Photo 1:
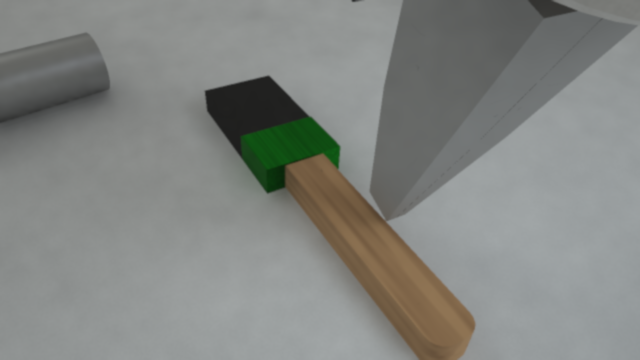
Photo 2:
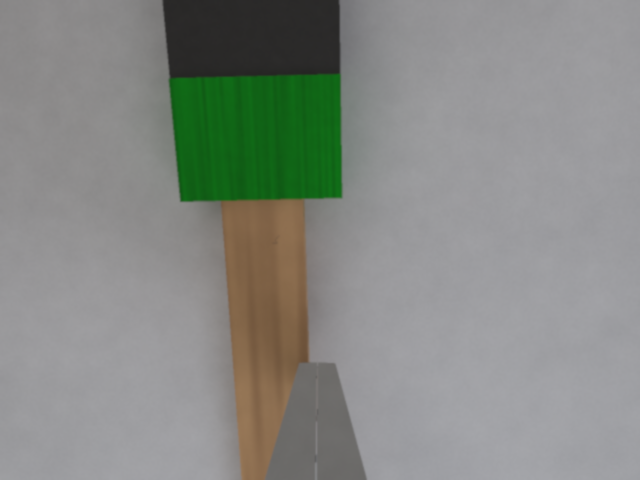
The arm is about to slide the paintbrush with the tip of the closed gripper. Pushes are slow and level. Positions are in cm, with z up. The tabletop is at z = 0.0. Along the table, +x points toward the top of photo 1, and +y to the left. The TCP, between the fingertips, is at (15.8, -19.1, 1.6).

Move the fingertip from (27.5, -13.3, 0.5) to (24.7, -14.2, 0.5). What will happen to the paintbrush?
It slides along with almost no turn.
